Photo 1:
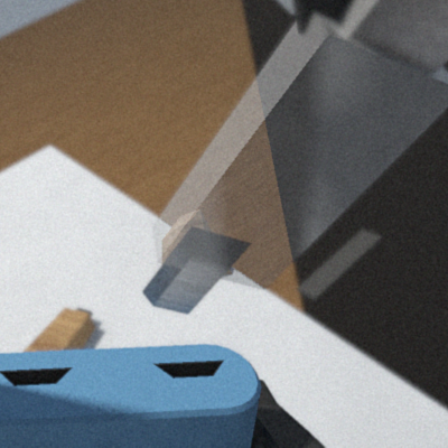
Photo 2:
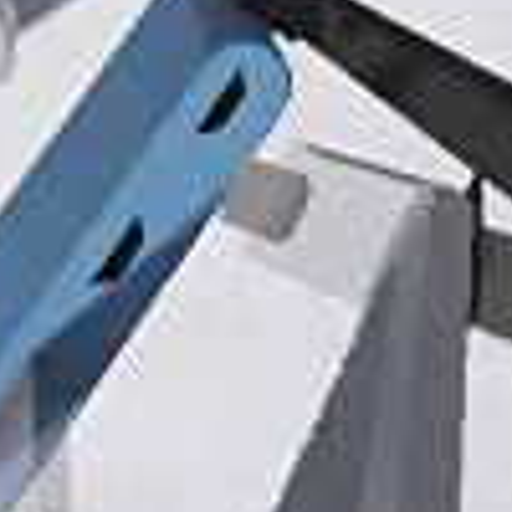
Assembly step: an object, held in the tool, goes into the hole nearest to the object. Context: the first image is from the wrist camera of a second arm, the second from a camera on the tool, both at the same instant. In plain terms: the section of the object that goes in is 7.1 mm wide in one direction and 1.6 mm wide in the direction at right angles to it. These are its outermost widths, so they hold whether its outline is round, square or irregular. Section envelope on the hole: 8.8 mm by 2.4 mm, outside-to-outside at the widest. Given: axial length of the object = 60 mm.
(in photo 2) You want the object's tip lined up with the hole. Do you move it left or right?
right

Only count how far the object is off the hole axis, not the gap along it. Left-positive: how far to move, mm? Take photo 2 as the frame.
-2.0 mm

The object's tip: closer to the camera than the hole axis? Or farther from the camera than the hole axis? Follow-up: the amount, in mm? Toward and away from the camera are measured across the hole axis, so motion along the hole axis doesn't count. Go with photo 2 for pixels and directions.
farther, 4.4 mm

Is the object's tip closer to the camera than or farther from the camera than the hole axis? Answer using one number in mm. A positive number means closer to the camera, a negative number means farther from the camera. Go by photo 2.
-4.4

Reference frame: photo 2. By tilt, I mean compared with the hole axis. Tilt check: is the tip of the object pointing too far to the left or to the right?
left

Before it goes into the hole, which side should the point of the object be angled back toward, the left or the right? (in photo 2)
It should be angled back toward the right.
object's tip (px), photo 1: (169, 305)
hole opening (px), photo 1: (191, 369)
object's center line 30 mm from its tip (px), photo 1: (342, 99)
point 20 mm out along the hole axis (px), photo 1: (206, 233)
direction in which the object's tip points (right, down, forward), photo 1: [-0.38, 0.69, 0.62]
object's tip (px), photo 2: (235, 189)
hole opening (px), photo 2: (225, 105)
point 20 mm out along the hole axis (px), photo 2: (250, 174)
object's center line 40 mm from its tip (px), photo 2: (478, 276)
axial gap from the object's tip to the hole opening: 12.3 mm
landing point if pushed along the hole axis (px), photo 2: (221, 146)
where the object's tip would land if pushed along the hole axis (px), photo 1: (162, 386)

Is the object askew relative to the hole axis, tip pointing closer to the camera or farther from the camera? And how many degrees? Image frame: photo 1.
farther, 11 degrees

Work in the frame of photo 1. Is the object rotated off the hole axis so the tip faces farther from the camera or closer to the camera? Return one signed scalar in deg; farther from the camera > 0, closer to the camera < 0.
+11
